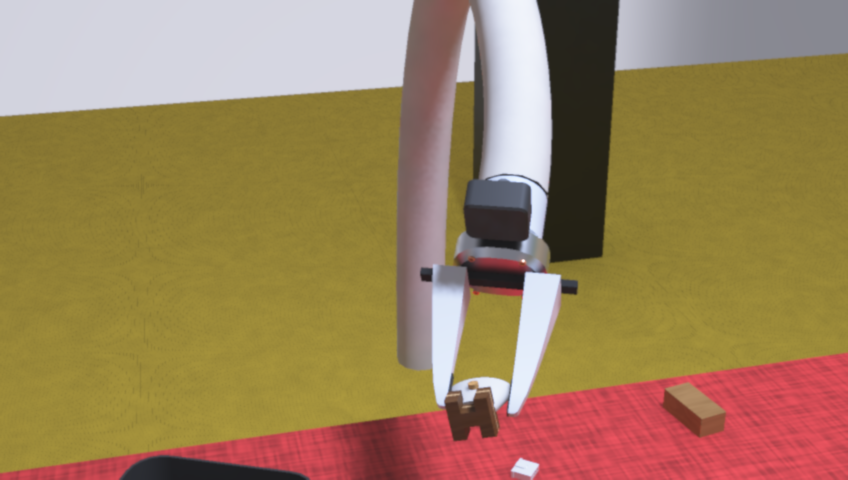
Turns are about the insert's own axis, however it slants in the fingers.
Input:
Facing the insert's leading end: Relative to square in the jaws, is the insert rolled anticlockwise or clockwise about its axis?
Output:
anticlockwise
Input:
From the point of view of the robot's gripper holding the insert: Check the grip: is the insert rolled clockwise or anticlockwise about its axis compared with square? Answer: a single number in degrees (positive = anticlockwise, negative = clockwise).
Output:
-14
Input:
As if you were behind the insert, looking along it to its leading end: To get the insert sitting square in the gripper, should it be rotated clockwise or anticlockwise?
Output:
anticlockwise
